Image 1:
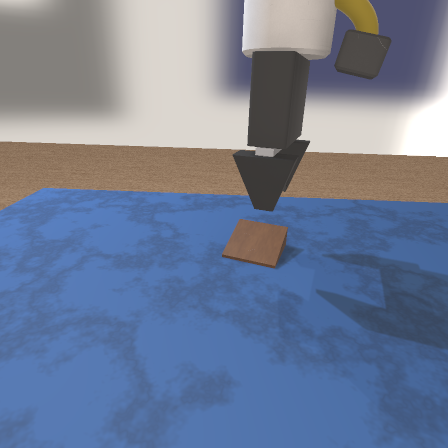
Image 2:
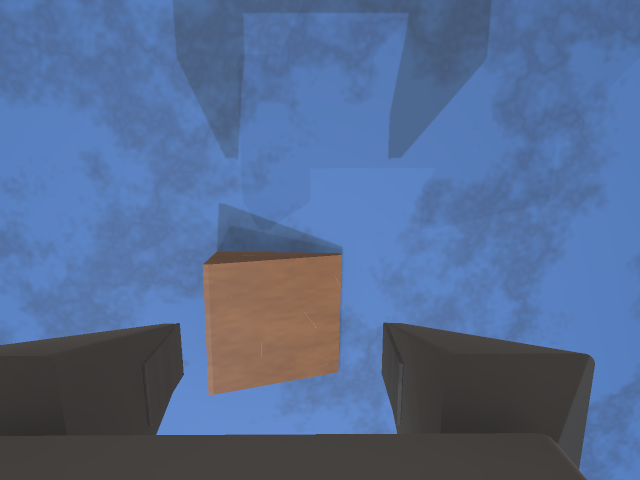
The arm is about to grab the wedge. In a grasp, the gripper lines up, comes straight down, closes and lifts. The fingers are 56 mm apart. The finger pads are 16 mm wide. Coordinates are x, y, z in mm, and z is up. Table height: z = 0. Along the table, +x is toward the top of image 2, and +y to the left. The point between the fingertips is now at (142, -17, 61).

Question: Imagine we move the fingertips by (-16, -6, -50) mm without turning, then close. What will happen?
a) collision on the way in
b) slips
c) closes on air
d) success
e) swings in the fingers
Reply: a

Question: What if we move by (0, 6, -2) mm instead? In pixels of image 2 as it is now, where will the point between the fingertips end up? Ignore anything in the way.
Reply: (262, 344)

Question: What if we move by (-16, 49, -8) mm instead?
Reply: (127, 385)

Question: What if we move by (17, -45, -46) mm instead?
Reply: (408, 252)

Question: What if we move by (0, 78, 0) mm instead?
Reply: (1, 349)

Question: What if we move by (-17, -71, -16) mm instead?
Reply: (501, 374)

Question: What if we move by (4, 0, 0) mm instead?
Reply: (282, 335)

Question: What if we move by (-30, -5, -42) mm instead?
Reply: (304, 369)
